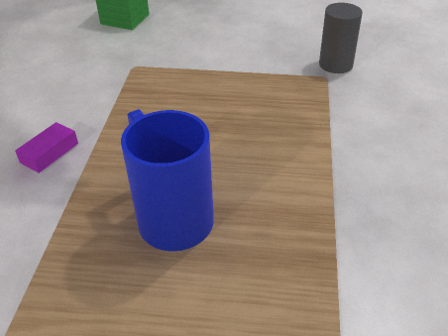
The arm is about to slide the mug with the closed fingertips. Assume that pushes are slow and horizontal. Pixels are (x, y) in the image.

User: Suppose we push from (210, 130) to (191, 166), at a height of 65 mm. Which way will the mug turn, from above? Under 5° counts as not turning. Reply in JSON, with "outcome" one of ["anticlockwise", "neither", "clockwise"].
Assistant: {"outcome": "clockwise"}
